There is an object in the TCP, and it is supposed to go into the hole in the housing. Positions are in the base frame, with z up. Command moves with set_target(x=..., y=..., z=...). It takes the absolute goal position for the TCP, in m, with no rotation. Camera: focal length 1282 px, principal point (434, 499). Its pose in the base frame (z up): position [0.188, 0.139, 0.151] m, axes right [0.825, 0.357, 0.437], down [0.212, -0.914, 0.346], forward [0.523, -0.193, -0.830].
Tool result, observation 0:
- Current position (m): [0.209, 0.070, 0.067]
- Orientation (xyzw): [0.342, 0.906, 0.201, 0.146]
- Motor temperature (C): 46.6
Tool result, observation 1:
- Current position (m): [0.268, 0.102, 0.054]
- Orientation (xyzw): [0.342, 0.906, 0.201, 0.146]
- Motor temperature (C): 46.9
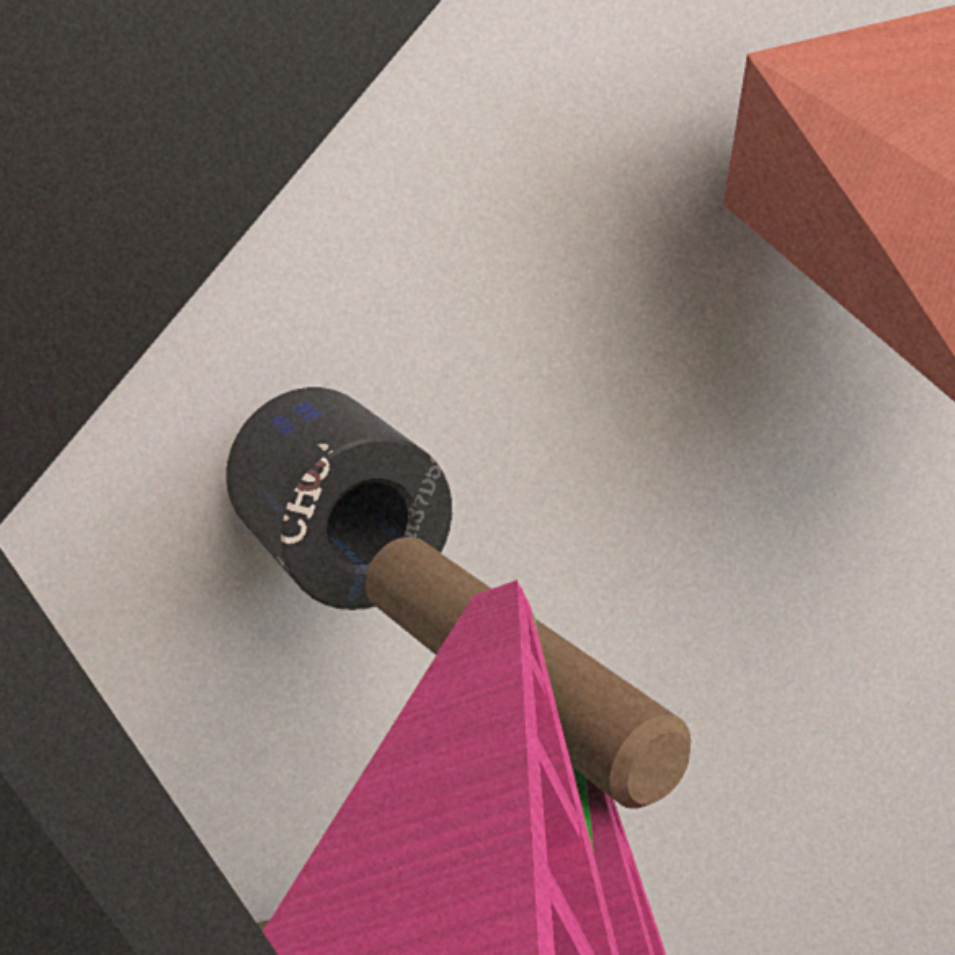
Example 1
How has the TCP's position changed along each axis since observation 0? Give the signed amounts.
[0.059, 0.032, -0.013]

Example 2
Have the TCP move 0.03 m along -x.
set_target(x=0.238, y=0.102, z=0.054)

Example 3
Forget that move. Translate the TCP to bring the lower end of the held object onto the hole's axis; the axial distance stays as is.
set_target(x=0.266, y=0.105, z=0.054)
